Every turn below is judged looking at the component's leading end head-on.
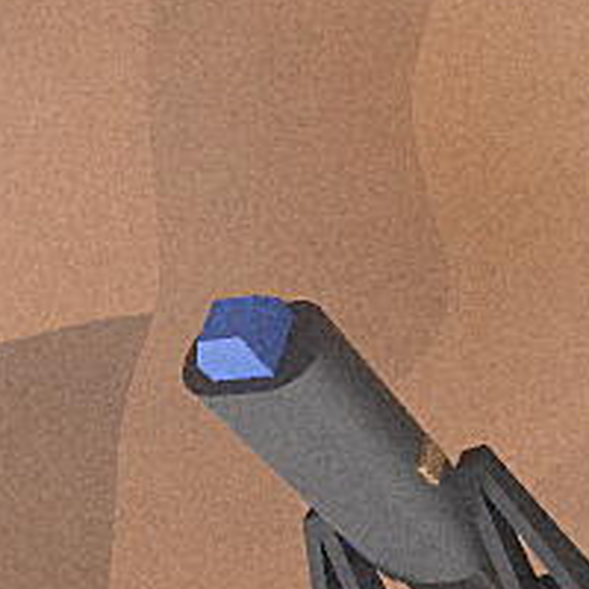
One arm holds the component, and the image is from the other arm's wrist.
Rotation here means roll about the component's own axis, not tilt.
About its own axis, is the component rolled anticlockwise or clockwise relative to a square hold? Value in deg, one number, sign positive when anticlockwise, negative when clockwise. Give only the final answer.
-17
